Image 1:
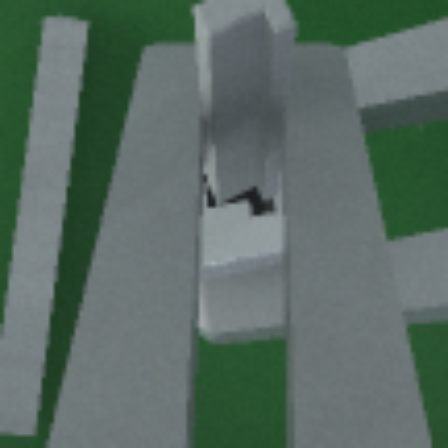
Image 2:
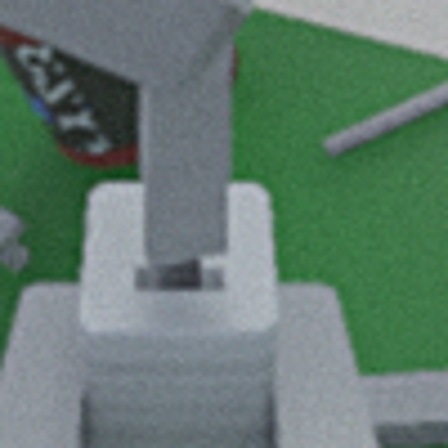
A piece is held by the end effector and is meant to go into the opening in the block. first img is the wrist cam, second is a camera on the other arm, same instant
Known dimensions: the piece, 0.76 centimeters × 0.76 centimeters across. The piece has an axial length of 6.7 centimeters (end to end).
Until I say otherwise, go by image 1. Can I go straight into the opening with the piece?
No. Roll the piece 16° clockwise, as seen from its back end. Then guide it straight in.
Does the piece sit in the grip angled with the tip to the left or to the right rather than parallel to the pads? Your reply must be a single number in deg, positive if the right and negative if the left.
0
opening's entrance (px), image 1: (237, 185)
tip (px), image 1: (239, 181)
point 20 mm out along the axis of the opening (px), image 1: (238, 146)
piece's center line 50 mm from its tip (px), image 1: (239, 62)
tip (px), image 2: (178, 237)
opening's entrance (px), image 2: (179, 258)
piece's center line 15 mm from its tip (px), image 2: (177, 110)
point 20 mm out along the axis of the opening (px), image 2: (179, 90)
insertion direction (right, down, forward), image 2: [0.00, 0.86, 0.52]
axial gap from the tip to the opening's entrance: 2.9 mm
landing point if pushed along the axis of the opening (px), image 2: (178, 260)
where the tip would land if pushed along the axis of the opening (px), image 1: (239, 186)
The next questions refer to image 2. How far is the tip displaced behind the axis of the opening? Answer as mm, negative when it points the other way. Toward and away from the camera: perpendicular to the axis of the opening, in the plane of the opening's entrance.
-0.2
